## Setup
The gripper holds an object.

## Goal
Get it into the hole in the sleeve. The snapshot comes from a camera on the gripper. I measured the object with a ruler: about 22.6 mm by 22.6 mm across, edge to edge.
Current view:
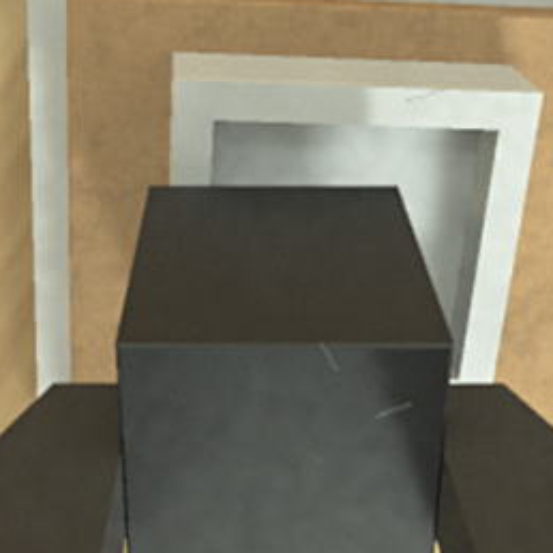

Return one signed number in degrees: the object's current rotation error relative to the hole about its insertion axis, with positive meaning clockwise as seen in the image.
-3.3

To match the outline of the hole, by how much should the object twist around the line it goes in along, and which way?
Clockwise, 3.3°.

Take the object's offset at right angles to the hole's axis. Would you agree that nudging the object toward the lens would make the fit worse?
No

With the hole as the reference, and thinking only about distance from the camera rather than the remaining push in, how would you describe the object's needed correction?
Closer to the camera

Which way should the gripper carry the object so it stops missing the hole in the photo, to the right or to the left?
It should carry it to the right.

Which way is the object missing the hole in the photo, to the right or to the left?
It's missing it to the left.

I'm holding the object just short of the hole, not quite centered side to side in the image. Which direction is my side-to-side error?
Leftward.

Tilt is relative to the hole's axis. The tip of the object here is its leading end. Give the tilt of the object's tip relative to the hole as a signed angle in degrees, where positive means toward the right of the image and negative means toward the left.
+4.2°

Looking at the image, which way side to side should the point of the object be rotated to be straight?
Left
